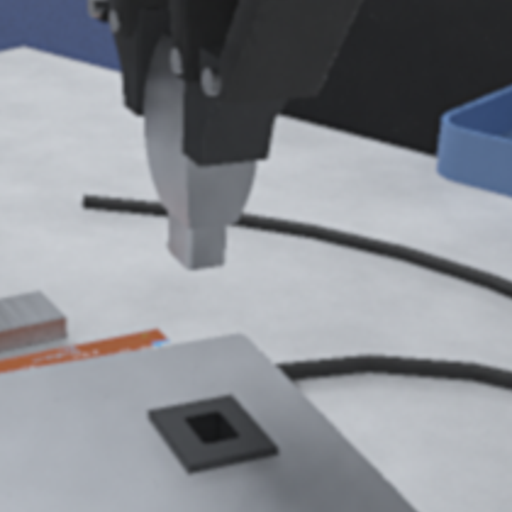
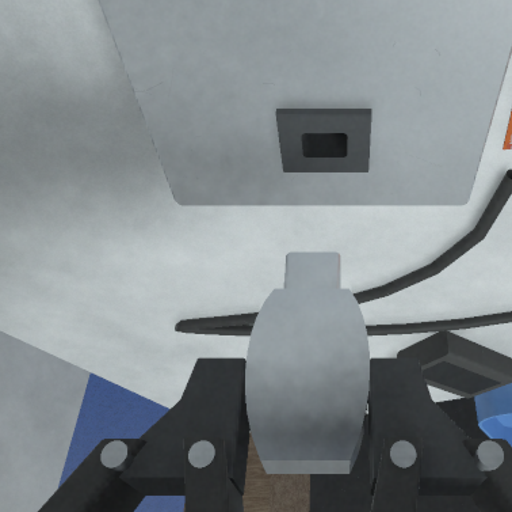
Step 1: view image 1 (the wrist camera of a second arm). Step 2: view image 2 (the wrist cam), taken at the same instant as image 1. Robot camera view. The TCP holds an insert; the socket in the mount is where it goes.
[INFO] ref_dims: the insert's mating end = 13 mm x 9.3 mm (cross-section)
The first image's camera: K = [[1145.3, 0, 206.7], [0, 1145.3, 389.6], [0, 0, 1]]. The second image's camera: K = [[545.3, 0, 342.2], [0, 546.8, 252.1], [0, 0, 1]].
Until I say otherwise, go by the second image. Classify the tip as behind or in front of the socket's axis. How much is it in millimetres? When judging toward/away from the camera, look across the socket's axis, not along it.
6.1 mm in front

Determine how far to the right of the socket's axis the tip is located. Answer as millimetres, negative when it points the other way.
-1.9

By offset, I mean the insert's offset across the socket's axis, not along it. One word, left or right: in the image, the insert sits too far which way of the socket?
left

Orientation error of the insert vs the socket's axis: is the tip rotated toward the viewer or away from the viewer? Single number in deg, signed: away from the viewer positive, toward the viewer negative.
0
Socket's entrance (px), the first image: (211, 427)
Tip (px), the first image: (196, 258)
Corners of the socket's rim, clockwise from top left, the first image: (182, 417), (219, 410), (242, 437), (203, 445)
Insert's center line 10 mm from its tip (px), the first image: (197, 215)
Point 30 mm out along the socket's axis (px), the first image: (216, 317)
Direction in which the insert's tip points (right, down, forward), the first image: [-0.03, 0.87, 0.50]
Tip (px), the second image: (314, 262)
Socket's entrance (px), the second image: (324, 145)
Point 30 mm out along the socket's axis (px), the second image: (322, 224)
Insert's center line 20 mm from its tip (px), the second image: (311, 337)
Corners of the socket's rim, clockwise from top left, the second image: (301, 132), (347, 132), (347, 157), (303, 157)
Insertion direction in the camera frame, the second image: [0.00, -0.82, 0.58]
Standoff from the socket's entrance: 46.4 mm
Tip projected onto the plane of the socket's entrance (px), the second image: (318, 130)
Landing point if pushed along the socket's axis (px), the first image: (191, 435)
